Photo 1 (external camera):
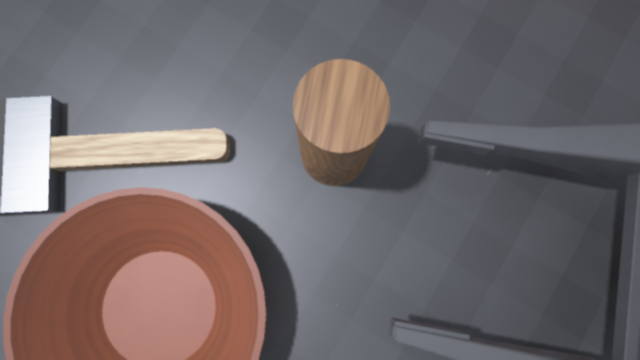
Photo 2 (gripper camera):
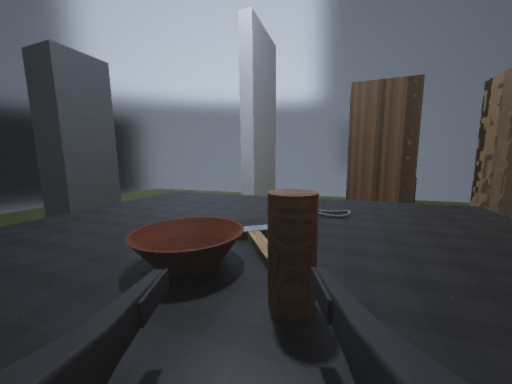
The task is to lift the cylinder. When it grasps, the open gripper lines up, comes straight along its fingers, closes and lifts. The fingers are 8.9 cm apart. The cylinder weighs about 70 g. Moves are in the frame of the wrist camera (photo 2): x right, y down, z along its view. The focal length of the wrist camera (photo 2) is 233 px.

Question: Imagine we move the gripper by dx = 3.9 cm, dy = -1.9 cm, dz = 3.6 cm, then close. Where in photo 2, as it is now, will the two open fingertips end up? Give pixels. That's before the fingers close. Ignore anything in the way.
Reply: (236, 236) and (350, 235)

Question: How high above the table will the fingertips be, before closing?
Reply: 6.1 cm

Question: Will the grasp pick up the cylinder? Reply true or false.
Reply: true

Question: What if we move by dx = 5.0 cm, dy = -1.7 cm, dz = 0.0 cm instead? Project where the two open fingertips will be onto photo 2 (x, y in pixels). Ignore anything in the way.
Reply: (247, 251) and (389, 250)

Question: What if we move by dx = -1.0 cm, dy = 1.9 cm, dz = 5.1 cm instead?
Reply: (179, 278) and (284, 276)

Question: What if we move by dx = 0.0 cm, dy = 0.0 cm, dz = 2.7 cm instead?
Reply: (182, 264) and (301, 263)
